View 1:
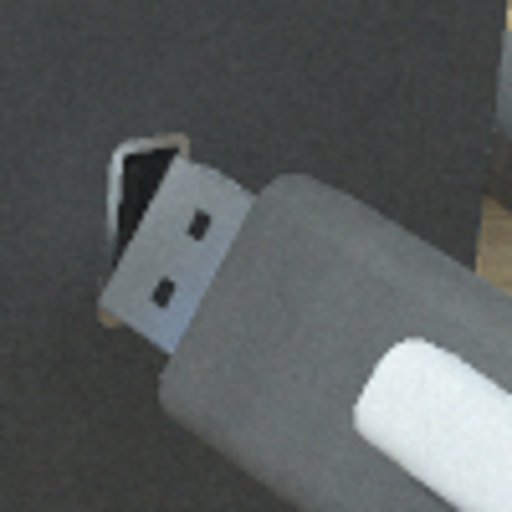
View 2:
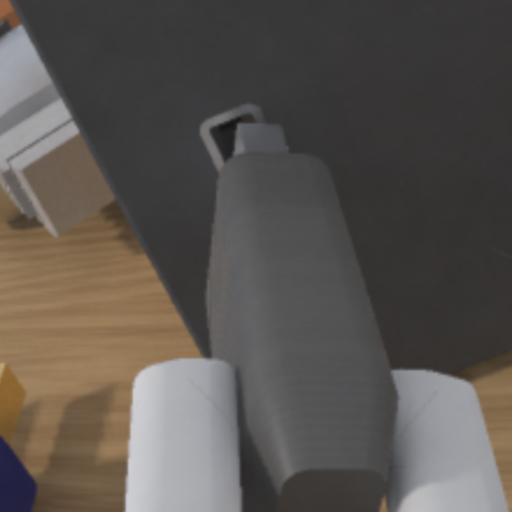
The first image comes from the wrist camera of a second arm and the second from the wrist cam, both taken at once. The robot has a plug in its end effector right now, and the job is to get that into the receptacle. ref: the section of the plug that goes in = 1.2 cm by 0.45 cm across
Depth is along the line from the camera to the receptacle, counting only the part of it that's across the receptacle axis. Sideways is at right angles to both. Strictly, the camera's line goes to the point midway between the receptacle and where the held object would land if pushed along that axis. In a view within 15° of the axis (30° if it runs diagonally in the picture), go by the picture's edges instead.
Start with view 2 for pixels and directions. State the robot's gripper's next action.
Twist the plug 28 deg anticlockwise, as seen from its rear end. Then slide it straight in.

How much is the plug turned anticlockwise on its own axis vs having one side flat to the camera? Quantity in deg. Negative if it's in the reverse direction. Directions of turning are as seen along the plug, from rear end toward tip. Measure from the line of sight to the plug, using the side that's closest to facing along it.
-16

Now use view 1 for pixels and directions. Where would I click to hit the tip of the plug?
(157, 237)

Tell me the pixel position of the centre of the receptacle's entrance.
(143, 230)

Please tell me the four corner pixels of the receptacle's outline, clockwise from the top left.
(122, 154), (179, 144), (164, 304), (108, 315)

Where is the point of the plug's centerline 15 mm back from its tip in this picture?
(282, 321)

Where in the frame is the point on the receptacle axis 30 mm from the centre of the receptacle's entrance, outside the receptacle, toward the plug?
(401, 397)

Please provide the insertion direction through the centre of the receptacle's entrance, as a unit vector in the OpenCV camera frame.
[-0.57, -0.37, 0.73]

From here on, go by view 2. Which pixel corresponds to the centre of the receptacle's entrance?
(251, 167)

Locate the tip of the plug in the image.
(253, 174)

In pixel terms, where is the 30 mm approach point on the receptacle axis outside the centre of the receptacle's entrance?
(283, 345)

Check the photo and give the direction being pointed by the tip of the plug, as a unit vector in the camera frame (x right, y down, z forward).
[-0.06, -0.50, 0.86]

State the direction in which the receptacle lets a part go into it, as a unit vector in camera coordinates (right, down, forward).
[-0.05, -0.50, 0.87]

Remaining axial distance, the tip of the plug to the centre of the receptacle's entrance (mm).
1.6 mm

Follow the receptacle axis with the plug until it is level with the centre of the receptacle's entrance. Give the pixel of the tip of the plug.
(252, 167)

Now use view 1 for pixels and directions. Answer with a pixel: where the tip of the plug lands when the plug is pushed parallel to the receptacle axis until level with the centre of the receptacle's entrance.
(144, 229)
